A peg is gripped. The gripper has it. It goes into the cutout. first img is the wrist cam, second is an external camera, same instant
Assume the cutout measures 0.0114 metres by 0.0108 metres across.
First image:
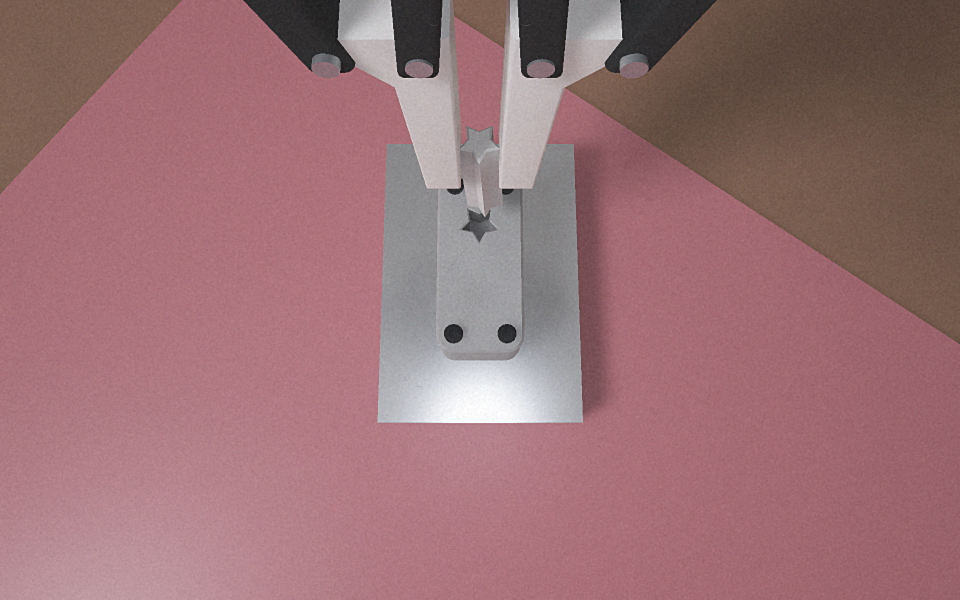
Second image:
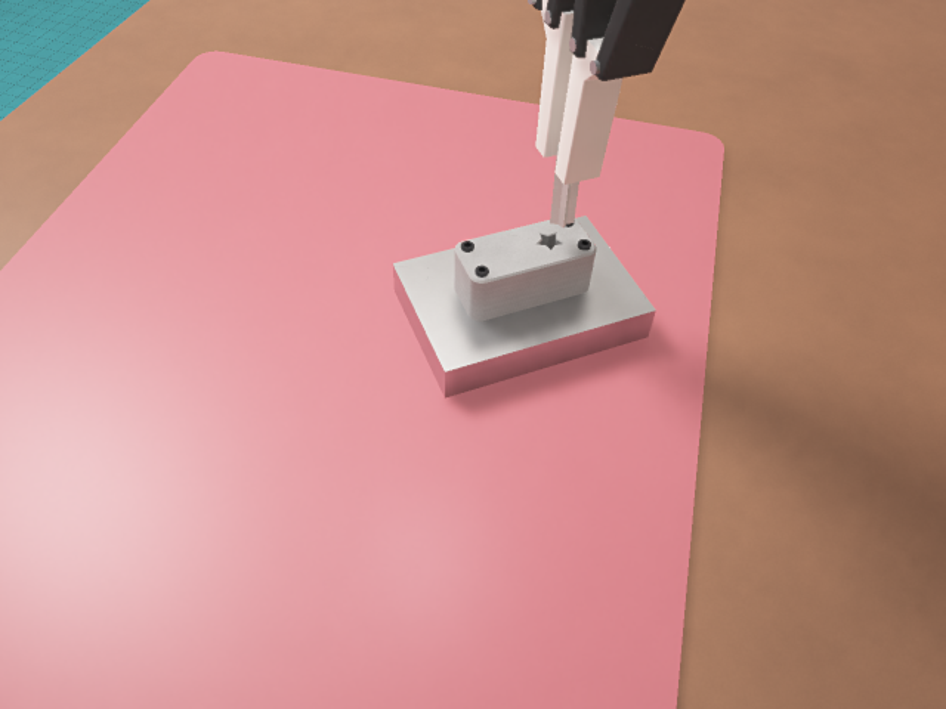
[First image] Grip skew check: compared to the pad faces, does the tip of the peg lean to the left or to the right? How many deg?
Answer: 2° right
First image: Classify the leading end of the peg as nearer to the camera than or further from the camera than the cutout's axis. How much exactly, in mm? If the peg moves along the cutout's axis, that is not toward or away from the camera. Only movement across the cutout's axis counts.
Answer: 3 mm further
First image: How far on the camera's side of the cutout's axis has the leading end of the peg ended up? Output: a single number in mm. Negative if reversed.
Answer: -3
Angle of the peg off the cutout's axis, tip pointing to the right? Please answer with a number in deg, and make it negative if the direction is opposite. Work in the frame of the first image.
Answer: 2
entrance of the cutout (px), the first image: (479, 223)
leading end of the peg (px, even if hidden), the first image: (485, 200)
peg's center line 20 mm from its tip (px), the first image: (482, 174)
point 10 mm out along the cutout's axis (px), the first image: (479, 212)
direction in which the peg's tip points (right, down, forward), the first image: [0.04, 0.20, 0.98]
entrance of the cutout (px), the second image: (549, 240)
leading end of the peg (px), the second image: (561, 221)
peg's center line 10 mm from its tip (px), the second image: (563, 202)
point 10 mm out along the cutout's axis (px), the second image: (552, 223)
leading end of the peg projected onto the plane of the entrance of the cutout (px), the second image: (558, 241)
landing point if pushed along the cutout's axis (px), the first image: (484, 213)
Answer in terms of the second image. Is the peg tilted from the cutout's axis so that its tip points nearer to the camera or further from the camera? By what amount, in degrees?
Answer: 2° nearer
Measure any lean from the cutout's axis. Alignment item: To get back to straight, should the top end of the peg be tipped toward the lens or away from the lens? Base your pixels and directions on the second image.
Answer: The top end should be tipped 2° toward the lens.
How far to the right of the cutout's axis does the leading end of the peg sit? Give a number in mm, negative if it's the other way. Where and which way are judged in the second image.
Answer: 4
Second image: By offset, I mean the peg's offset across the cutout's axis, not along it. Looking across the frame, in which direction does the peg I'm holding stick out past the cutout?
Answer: To the right.
